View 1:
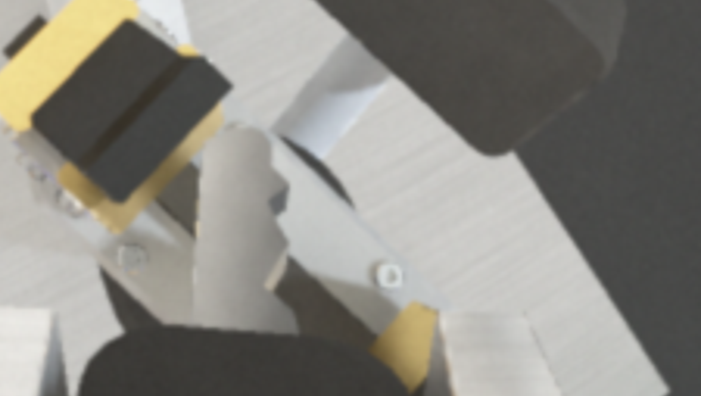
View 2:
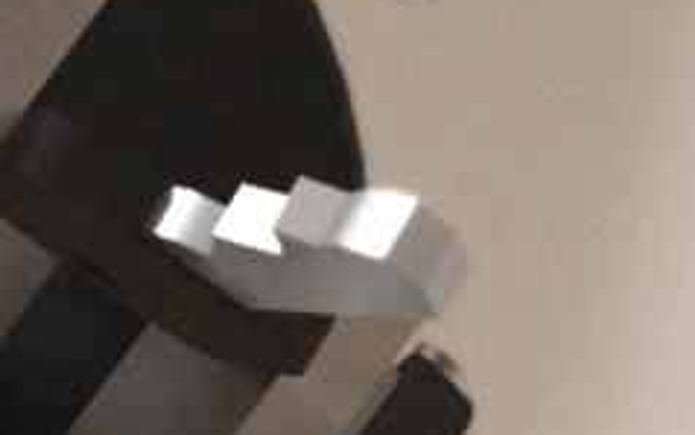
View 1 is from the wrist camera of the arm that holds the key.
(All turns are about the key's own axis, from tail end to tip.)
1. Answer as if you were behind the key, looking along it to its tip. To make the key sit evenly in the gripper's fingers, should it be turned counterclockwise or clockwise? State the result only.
Counterclockwise
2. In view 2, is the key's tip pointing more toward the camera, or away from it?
Toward
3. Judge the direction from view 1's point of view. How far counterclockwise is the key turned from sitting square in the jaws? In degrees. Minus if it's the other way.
-6
